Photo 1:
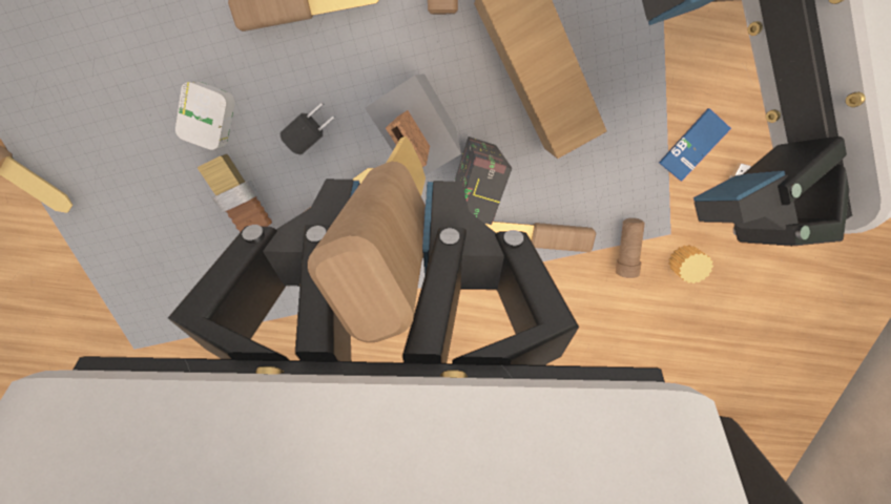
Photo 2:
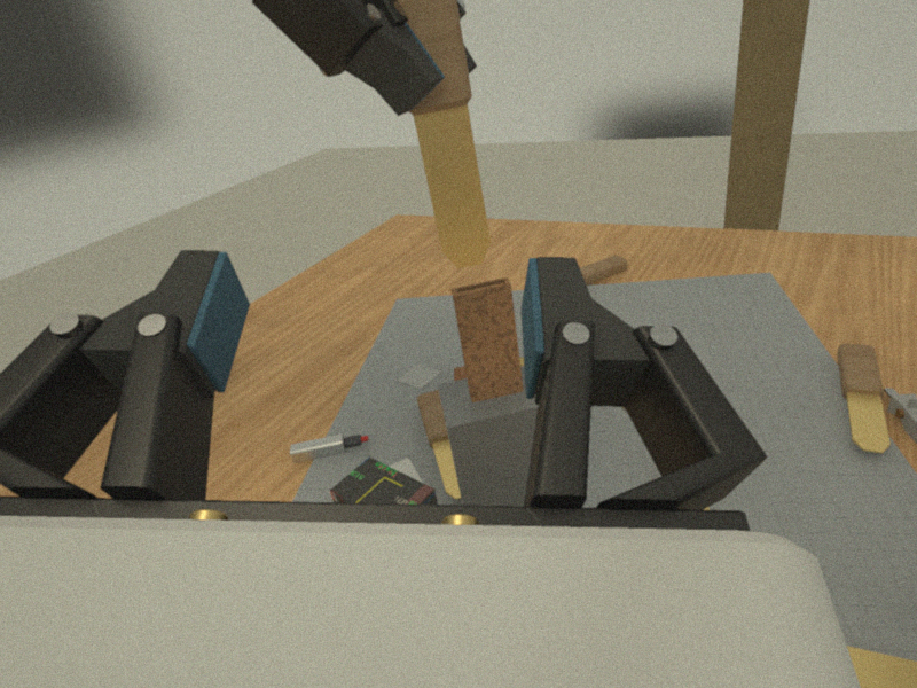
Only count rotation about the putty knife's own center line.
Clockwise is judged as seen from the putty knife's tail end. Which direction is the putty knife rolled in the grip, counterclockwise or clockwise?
Counterclockwise

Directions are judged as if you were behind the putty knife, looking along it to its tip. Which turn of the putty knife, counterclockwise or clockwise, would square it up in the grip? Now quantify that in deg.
25° clockwise

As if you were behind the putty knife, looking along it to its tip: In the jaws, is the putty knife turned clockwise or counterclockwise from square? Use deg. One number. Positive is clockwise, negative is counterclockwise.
-25

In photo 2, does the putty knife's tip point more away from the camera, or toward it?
Away

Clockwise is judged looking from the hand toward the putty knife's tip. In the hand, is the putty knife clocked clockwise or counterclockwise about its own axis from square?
Counterclockwise
